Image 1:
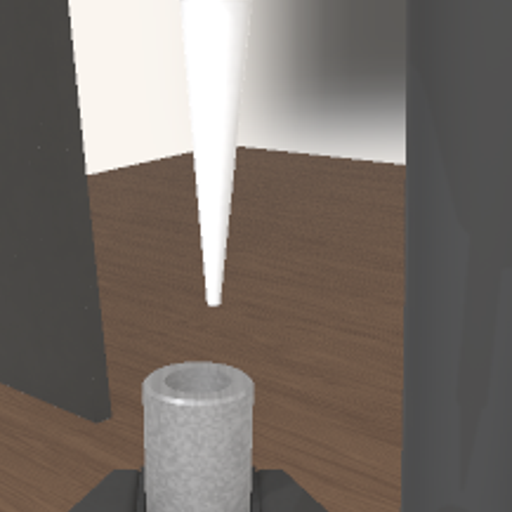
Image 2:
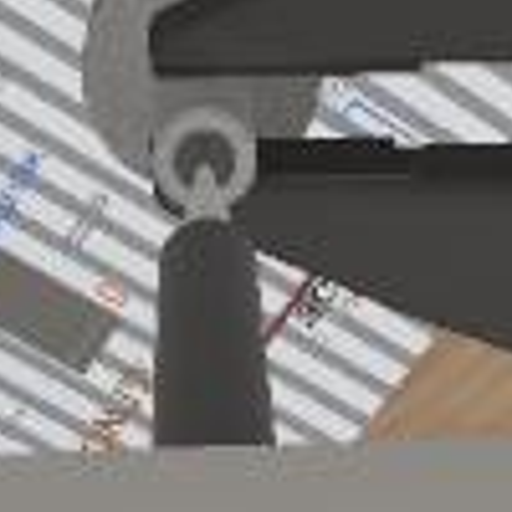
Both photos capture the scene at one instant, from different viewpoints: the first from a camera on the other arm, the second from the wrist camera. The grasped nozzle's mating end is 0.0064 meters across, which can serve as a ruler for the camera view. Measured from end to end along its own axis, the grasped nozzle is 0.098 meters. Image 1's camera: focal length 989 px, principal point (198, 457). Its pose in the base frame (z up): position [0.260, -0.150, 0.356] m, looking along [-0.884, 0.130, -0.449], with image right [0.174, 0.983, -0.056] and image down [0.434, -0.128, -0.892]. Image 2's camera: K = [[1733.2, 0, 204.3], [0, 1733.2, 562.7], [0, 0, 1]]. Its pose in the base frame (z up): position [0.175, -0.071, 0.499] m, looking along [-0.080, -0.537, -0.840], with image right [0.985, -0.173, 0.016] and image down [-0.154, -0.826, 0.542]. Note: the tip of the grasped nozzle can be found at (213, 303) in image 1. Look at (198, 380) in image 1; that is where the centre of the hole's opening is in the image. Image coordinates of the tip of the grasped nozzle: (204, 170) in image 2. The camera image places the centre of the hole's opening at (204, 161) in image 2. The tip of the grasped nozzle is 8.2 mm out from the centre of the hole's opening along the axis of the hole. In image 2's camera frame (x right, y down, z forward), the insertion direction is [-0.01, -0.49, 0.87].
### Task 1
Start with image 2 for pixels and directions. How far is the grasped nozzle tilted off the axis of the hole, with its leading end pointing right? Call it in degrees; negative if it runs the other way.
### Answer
0
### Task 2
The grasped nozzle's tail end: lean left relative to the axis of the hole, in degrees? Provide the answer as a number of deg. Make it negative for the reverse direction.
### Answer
0
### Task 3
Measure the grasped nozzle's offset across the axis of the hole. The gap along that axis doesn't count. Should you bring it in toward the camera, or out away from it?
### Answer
Out away from it
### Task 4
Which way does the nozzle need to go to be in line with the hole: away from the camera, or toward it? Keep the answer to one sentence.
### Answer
It needs to go away from the camera.
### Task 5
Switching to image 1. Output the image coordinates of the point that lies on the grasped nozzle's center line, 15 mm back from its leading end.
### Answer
(214, 147)
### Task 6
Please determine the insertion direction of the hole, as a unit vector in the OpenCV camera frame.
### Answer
[0.00, 0.90, 0.44]
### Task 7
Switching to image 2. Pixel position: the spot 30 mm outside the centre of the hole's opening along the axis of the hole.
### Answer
(207, 255)
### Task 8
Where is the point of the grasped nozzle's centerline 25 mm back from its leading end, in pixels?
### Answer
(207, 251)
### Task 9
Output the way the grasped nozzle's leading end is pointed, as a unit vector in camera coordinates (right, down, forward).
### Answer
[-0.01, -0.49, 0.87]
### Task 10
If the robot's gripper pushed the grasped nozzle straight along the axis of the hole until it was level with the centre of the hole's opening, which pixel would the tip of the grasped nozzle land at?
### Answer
(204, 147)
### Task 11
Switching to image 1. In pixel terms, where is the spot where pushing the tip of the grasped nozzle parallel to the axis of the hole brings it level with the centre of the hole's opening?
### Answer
(213, 380)
